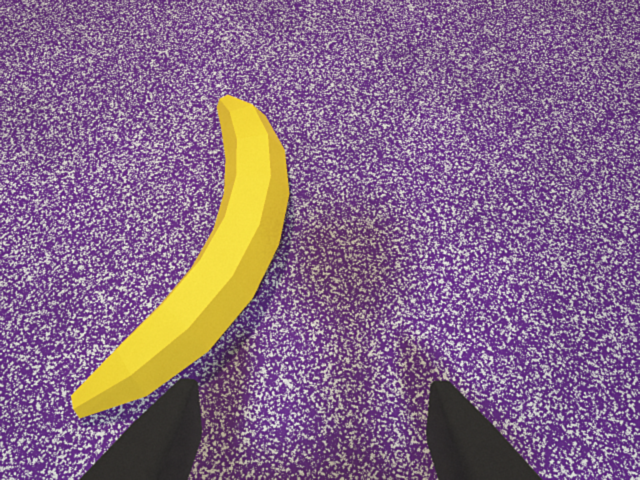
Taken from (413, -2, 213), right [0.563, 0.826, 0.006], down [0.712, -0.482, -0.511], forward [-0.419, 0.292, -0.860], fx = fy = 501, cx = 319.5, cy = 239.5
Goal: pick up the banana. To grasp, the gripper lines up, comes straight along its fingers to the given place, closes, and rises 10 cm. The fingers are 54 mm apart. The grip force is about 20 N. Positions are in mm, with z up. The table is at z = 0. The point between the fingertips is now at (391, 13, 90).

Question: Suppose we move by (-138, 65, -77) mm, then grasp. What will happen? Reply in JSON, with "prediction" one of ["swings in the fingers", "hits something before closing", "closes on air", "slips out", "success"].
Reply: {"prediction": "success"}

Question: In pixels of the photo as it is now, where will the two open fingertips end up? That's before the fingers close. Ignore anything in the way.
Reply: (218, 143) and (321, 144)

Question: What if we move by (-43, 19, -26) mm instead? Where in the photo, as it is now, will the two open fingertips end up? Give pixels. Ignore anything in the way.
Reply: (205, 279) and (370, 281)
